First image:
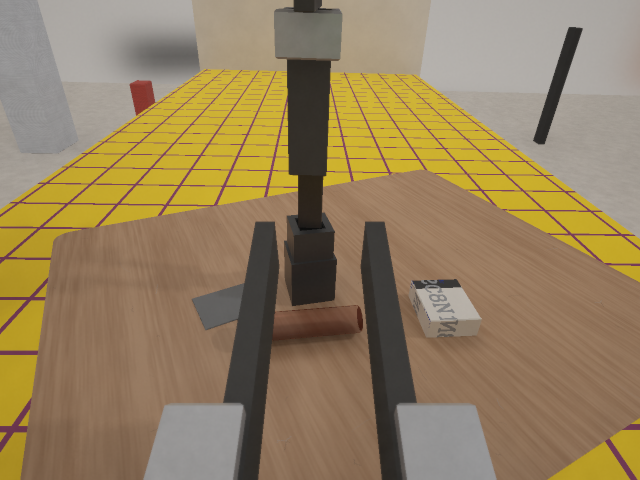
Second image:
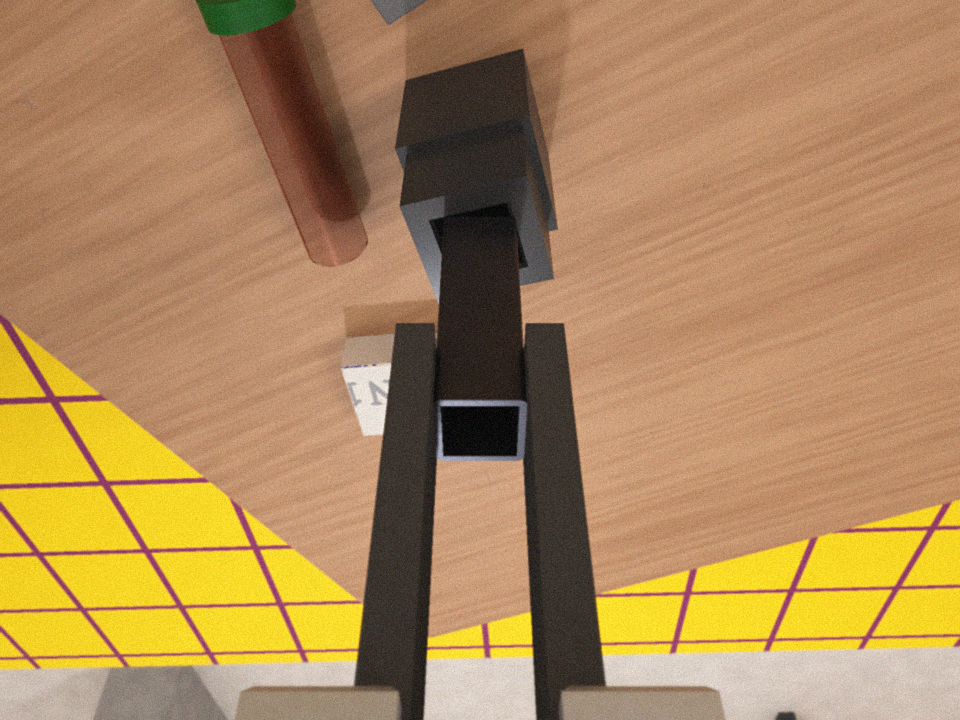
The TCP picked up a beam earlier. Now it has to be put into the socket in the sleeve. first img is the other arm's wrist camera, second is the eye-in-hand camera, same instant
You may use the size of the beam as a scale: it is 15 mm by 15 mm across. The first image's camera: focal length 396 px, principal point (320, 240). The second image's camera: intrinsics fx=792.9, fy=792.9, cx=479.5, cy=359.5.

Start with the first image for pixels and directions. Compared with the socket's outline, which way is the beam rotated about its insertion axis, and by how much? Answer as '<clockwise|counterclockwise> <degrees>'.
clockwise 15
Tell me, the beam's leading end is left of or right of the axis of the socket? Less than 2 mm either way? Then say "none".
none
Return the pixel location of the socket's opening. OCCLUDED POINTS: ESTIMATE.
(309, 223)
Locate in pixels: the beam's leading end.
(310, 222)
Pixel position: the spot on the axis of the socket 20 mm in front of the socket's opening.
(310, 195)
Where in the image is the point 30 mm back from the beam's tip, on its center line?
(311, 179)
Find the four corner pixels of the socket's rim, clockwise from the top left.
(296, 218), (318, 216), (324, 227), (300, 230)
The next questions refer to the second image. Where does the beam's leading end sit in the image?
(479, 246)
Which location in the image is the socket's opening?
(479, 244)
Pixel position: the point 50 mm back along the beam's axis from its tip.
(479, 424)
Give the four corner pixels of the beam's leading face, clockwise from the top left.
(443, 216), (516, 216), (514, 275), (445, 275)
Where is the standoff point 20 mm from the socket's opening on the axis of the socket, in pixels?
(479, 304)
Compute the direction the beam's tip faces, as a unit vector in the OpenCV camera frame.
[0.00, -0.69, 0.72]
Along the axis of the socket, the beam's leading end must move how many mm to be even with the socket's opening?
0.7 mm
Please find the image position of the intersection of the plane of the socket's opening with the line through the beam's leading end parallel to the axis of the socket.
(479, 244)
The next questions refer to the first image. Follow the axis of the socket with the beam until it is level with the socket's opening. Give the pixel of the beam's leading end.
(310, 223)
